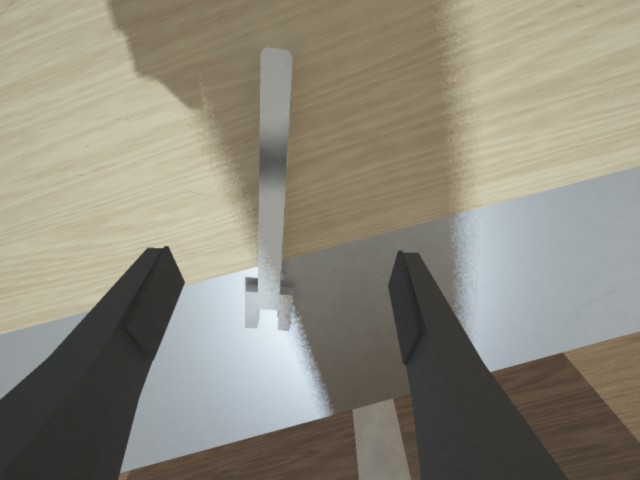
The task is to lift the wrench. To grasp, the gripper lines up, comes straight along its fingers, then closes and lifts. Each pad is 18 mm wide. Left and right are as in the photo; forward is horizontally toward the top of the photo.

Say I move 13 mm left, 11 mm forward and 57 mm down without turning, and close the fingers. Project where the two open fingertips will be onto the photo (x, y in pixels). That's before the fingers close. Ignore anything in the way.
(193, 177) and (342, 180)

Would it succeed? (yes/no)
no

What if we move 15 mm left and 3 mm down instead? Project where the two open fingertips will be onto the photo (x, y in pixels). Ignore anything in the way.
(136, 259) and (344, 262)

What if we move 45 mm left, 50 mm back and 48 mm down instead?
(151, 292) and (280, 294)
